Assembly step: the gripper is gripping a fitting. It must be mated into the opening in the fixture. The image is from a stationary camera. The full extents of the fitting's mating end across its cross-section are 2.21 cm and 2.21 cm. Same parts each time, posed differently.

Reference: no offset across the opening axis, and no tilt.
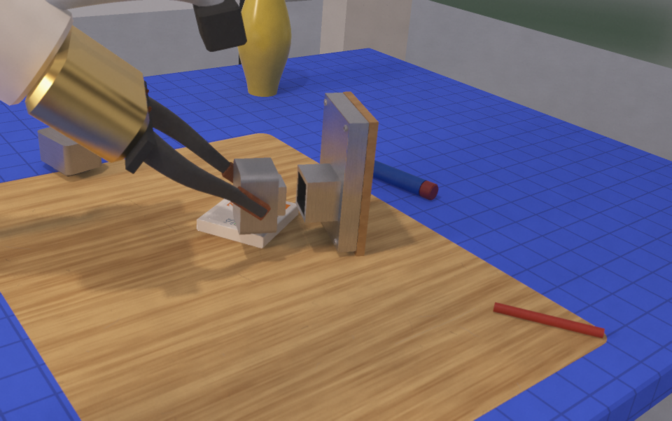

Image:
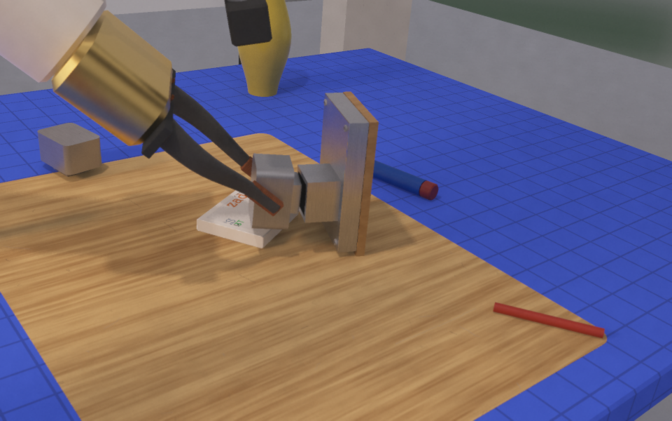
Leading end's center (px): (298, 192)

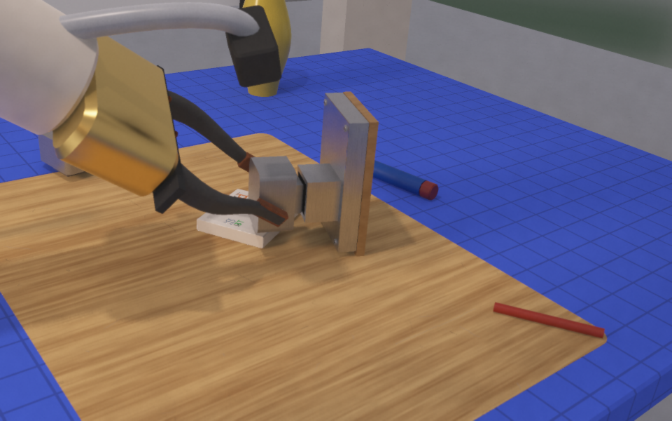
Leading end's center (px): (298, 192)

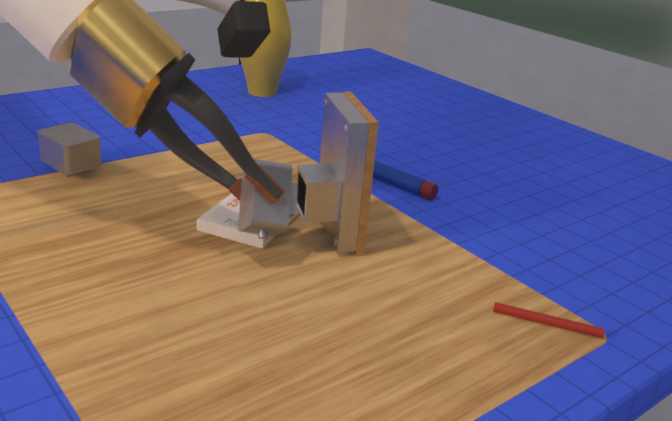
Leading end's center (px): (291, 202)

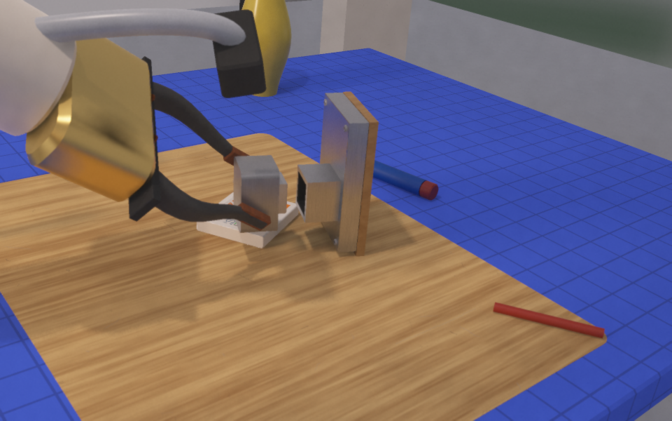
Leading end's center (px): (283, 192)

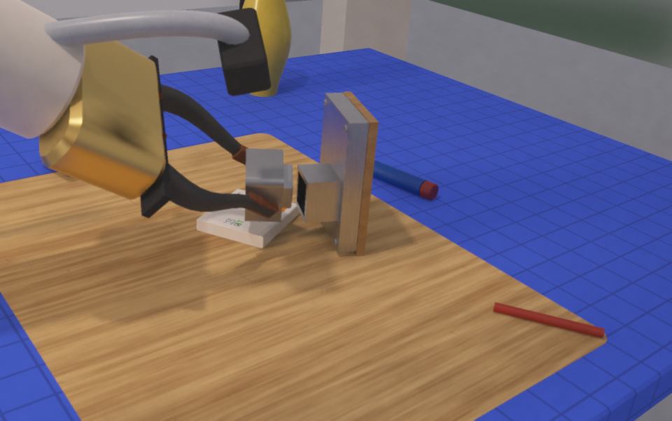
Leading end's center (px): (291, 186)

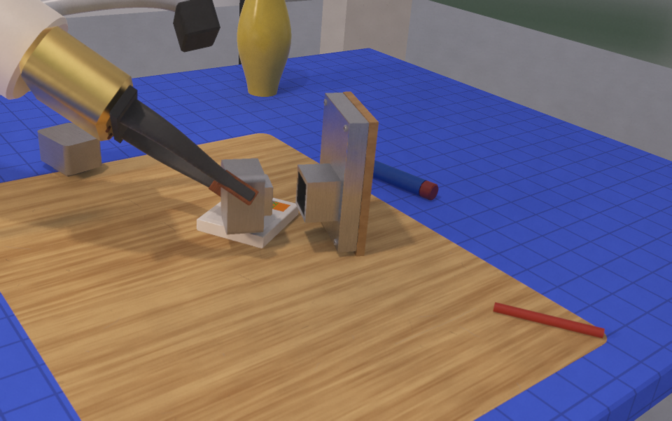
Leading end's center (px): (269, 194)

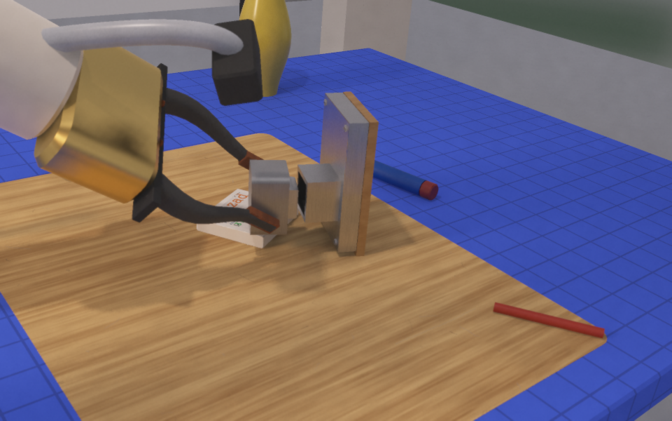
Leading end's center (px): (295, 197)
